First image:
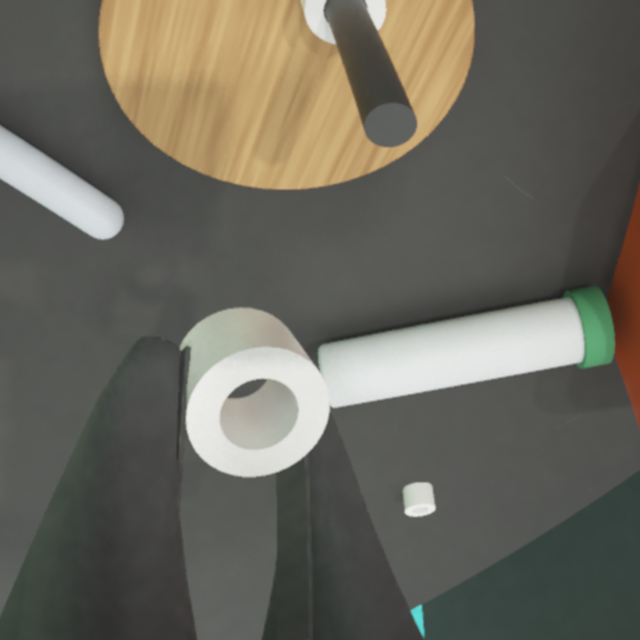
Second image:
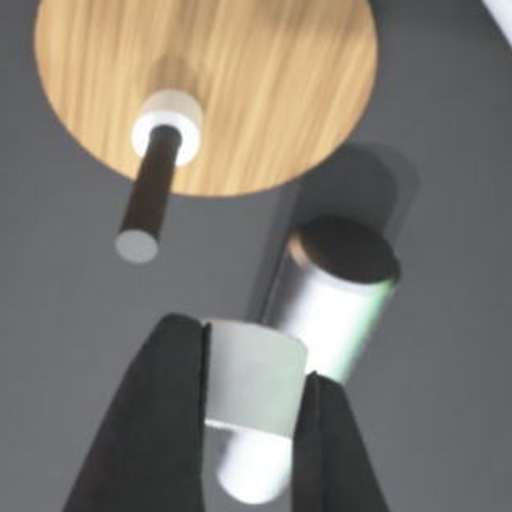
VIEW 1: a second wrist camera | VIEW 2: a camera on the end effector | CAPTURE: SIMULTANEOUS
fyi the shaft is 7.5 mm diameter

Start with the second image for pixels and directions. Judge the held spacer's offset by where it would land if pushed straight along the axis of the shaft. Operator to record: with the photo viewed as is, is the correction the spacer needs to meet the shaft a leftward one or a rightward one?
Leftward
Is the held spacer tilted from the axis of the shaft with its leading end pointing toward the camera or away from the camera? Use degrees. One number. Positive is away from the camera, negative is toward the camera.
-31.6
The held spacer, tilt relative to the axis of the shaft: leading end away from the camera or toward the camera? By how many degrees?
31.6° toward
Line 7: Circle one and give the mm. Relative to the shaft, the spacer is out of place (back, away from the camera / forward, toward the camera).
Forward, toward the camera, 16.2 mm
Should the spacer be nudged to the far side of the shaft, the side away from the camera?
Yes
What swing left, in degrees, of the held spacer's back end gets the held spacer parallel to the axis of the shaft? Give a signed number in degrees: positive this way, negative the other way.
-4.2
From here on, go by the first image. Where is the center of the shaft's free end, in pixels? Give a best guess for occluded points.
[390, 125]
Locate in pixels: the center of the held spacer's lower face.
[237, 367]
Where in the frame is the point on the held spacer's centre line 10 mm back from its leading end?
[256, 407]
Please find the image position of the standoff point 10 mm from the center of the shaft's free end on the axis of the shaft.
[406, 170]
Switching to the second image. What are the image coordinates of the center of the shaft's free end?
[136, 246]
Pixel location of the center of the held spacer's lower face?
[253, 336]
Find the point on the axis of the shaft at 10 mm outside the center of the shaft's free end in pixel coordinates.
[126, 285]
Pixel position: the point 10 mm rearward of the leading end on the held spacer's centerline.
[235, 415]
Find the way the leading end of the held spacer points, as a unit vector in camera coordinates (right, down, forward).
[0.23, -0.97, 0.08]
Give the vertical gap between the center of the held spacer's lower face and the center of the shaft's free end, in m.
0.0313
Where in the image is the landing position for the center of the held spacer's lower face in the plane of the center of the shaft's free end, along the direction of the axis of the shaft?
[259, 190]
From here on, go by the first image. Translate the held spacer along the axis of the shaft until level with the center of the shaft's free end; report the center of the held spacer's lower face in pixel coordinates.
[231, 191]
